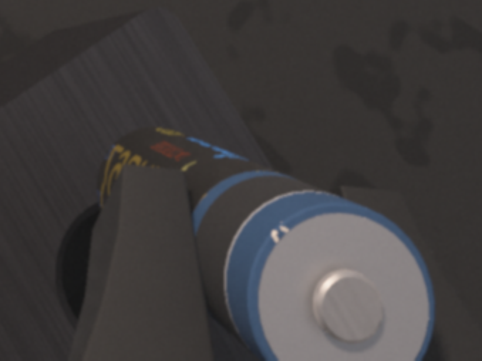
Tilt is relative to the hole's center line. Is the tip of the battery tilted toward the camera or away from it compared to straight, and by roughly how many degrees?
Away from the camera, 7°

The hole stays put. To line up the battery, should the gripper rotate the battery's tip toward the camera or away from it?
Rotate the tip 7° toward the camera.

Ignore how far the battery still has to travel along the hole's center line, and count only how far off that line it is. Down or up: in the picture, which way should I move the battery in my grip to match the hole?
down

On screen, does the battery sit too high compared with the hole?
Yes

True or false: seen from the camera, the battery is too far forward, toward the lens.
True

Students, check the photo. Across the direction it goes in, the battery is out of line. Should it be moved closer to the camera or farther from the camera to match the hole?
Farther

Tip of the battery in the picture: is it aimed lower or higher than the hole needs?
higher
